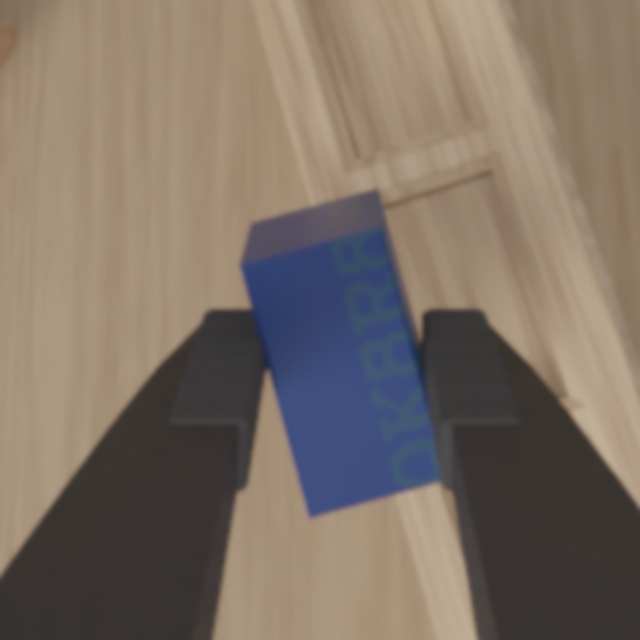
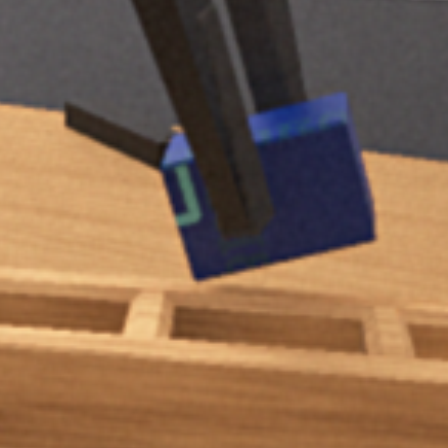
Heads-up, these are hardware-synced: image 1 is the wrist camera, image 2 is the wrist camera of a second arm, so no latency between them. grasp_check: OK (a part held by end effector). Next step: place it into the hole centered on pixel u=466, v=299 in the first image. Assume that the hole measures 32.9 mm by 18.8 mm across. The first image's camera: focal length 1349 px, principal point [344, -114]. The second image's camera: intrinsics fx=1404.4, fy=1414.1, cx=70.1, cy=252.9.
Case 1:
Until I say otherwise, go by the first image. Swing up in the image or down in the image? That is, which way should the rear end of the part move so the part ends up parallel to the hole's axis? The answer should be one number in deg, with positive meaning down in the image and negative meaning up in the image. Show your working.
Leading end at [345, 316]
20 mm back along its center line: [345, 367]
If it were straight, that would be at [322, 316]
The difference has a component of 51.7 px down in the image
At about 8.51 px/mm, that's 51.7 / 8.51 = 6.1 mm
Its rear end leans asin(6.1 / 20) = 18° that way, so its leading end points up in the image
=> -18
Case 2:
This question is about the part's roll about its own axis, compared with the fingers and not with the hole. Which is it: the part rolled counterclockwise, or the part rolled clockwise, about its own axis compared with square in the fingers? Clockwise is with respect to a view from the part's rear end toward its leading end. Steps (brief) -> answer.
Across its leading end, its midline runs from [287, 332] to [404, 300]
Square in the fingers, that would run from [284, 316] to [406, 316]
So it's rolled about 15° counterclockwise
=> counterclockwise
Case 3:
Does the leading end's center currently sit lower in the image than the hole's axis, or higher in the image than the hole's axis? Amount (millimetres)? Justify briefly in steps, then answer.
Leading end at [345, 316], hole at [466, 299]
Gap along the axis ≈ 8.5 mm
Pushed straight in, it lands at [354, 316]
Its miss has a component of 17.1 px down in the image
Scale that way ≈ 7.29 px/mm
Offset = 17.1 / 7.29 = 2.3 mm
=> 2.3 mm lower
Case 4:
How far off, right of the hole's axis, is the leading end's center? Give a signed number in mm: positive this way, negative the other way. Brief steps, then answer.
Leading end at [345, 316], hole at [466, 299]
Gap along the axis ≈ 8.5 mm
Pushed straight in, it lands at [354, 316]
Its miss has a component of 112.3 px left
Scale that way ≈ 6.93 px/mm
Offset = 112.3 / 6.93 = 16.2 mm
=> -16.2
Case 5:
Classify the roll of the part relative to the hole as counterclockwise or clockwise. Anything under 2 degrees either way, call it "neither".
clockwise
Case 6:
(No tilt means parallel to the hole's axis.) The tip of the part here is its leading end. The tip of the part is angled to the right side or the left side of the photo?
It is angled to the left side.
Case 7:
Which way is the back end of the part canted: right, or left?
It's canted right.
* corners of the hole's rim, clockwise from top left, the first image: [369, 207], [490, 167], [568, 396], [440, 437]
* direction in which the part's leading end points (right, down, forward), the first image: [0.00, 0.00, 1.00]
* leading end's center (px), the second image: [286, 244]
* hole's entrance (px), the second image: [268, 321]
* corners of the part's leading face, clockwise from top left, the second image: [207, 247], [371, 208], [373, 242], [198, 282]
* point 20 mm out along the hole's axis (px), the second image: [277, 207]
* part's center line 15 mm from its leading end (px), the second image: [264, 166]
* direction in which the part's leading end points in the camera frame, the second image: [0.30, 0.90, 0.30]
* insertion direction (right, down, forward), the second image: [-0.03, 0.95, 0.32]
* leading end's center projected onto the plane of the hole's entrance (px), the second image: [282, 289]
